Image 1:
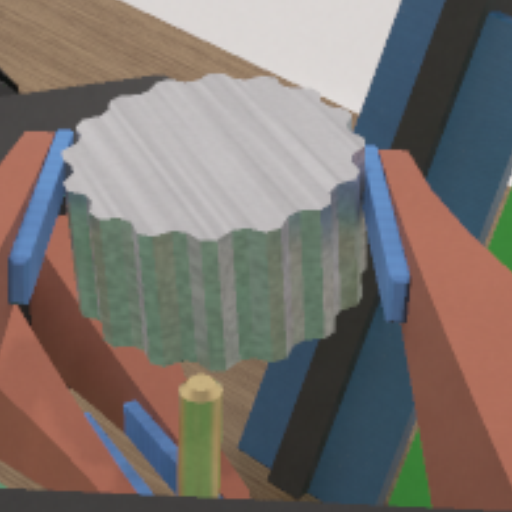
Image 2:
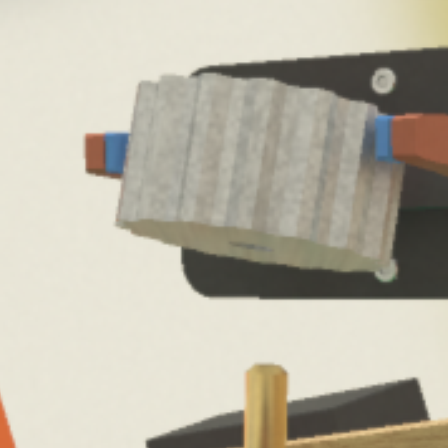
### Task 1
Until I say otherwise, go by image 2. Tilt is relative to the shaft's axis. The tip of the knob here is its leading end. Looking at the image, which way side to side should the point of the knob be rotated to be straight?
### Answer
Right
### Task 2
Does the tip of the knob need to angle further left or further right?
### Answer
Further right
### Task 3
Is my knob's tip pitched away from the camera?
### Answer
No.
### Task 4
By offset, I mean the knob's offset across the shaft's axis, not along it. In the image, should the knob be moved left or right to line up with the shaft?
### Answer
Right
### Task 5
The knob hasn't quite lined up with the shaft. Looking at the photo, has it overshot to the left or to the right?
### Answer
It has overshot to the left.
